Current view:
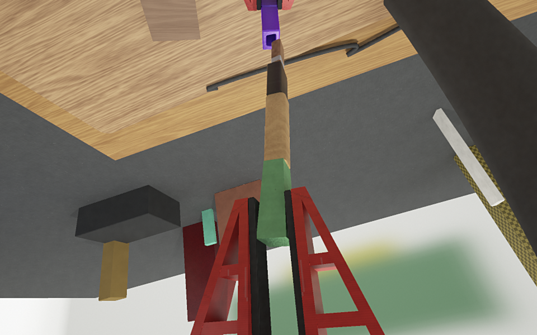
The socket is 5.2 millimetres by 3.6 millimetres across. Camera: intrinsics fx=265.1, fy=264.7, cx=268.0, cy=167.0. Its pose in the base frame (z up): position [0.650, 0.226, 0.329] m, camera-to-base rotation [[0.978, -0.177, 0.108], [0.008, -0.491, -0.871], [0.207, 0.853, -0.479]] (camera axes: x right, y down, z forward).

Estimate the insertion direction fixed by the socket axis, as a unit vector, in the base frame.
[0.17, 0.00, -0.99]
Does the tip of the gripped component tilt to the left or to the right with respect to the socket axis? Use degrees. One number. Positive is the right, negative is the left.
3
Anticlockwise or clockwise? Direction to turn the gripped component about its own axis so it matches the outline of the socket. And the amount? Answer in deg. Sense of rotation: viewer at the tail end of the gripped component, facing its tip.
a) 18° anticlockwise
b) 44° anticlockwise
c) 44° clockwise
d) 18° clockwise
d
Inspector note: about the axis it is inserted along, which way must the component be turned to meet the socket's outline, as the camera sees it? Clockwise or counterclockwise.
clockwise
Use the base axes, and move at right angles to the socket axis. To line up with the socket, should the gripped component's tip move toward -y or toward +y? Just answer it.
-y
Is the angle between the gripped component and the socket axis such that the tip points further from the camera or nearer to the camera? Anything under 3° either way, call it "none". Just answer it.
none
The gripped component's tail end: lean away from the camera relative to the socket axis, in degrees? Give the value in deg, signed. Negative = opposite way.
1
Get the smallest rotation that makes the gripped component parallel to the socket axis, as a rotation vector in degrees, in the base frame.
[-1, 3, 0]
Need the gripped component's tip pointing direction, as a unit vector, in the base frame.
[0.22, 0.02, -0.97]
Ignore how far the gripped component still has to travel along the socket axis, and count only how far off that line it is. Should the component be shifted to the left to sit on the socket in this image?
Yes
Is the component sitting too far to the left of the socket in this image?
No
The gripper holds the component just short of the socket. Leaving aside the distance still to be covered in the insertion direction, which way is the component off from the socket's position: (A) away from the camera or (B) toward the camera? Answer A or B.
B
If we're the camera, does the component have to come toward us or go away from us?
away from us
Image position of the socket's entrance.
(271, 40)
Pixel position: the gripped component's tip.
(277, 44)
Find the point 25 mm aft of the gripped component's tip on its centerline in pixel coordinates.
(277, 99)
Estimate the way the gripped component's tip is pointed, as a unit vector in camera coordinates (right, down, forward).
[0.02, -0.88, 0.47]
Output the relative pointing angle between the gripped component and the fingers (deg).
5
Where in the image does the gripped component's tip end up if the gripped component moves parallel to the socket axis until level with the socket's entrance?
(276, 32)
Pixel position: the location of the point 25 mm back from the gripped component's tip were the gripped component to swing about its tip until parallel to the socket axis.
(282, 97)
